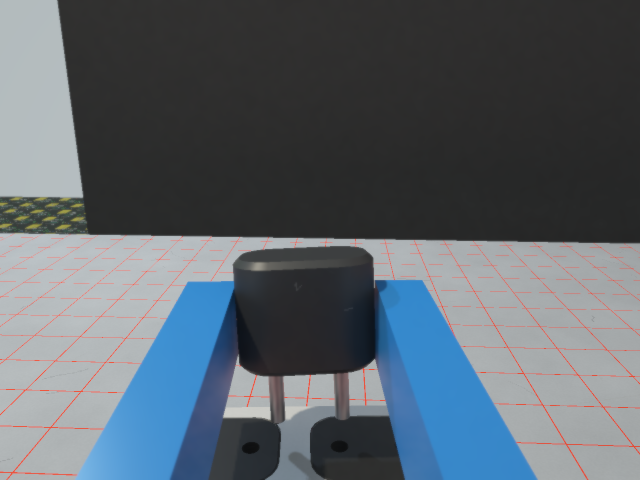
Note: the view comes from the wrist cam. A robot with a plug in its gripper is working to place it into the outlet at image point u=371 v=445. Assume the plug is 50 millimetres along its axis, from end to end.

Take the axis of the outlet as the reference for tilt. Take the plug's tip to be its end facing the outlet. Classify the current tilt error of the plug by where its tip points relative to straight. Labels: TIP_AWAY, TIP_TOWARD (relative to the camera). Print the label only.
TIP_TOWARD
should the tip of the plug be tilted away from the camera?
yes
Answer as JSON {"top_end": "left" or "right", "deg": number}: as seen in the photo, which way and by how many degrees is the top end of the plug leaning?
{"top_end": "left", "deg": 3}
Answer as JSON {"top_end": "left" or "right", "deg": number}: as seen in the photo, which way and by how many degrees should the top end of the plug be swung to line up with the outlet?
{"top_end": "right", "deg": 3}
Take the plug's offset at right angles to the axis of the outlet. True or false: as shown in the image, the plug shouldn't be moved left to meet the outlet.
True
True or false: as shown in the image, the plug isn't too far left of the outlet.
False
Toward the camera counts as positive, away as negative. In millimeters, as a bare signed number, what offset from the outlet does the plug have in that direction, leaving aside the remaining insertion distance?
-1.2
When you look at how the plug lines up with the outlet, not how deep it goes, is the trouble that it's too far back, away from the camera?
Yes
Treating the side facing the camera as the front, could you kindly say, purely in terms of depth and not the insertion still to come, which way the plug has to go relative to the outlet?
Toward the front
